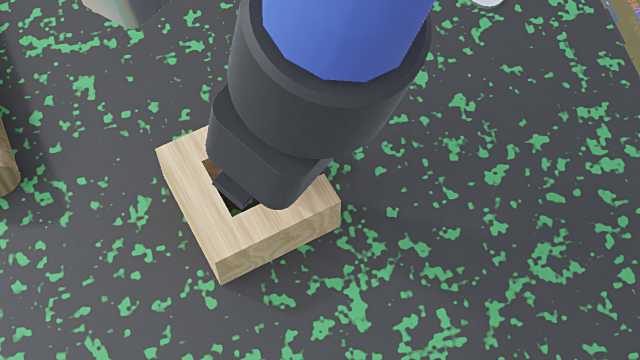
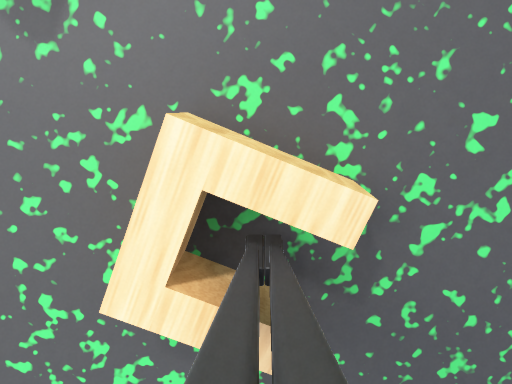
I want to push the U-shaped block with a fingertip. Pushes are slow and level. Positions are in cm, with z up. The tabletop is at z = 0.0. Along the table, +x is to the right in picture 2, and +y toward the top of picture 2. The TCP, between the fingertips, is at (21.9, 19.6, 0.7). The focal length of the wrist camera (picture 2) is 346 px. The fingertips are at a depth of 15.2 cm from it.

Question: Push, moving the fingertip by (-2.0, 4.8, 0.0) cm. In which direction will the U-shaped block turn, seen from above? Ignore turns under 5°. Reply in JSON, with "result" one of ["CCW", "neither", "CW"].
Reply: {"result": "CCW"}

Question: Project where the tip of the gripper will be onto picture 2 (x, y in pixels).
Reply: (216, 131)

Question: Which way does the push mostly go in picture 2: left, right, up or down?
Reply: up
